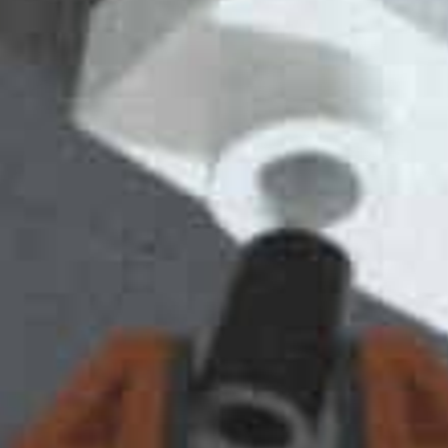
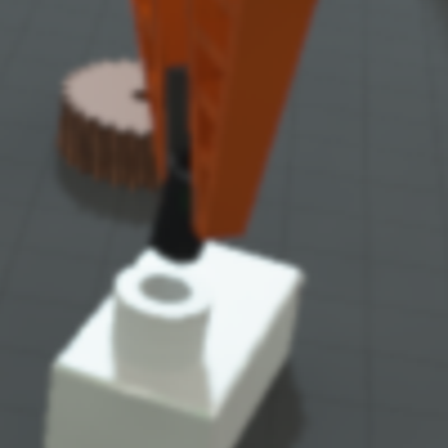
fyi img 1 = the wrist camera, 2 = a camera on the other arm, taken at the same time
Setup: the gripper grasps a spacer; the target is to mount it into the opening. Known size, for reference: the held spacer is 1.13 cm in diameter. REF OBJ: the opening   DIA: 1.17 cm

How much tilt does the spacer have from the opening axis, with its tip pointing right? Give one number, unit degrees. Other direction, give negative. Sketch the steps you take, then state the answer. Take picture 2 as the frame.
Tip at (176, 246)
10 mm back along its center line: (187, 208)
If it were straight, that would be at (183, 202)
The difference has a component of 5.3 px right
At about 5.16 px/mm, that's 5.3 / 5.16 = 1.0 mm
Its rear end leans asin(1.0 / 10) = 6° that way, so its tip points left
So: -6
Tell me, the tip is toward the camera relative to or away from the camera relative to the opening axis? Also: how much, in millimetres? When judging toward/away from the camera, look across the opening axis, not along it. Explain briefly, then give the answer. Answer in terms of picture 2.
Picture 2: tip at (176, 246), opening at (165, 289)
Picture 1: tip at (297, 266), opening at (305, 192)
Let g be the gap along the axis, d the offset away from picture 2's camera, and s the offset to the right in picture 2
s ≈ 1.0 mm
In picture 2 it looks 8.6 mm out along the axis: 0.85 g + 0.53 d = 8.6
In picture 1 it looks -1.0 mm across the axis (right is positive): 0.9 d - 0.44 s = -1.0
Solving: g = 10.5 mm, d = -0.6 mm
So: 0.6 mm toward
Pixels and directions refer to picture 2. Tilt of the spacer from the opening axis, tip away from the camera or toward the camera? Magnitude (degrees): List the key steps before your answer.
If it were straight, the spacer would be seen about 60° from end-on
It's seen about 50° from end-on
Its rear end leans 60 - 50 = 10° toward the camera, so its tip points away from the camera
So: 10 degrees away
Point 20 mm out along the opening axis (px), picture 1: (310, 331)
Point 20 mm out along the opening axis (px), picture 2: (178, 202)
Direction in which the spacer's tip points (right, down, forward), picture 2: [-0.27, 0.75, 0.60]
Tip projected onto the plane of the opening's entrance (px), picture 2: (169, 291)
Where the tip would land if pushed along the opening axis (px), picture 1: (295, 196)
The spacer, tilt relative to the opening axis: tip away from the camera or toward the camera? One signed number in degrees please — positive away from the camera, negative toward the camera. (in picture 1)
-1
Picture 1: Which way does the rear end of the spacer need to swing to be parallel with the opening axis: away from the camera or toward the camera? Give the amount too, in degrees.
1 degree toward
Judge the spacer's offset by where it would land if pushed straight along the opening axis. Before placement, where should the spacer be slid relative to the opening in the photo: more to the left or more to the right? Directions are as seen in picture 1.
It should be slid more to the right.
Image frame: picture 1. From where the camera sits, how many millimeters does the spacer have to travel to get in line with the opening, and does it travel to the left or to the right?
1.0 mm, to the right
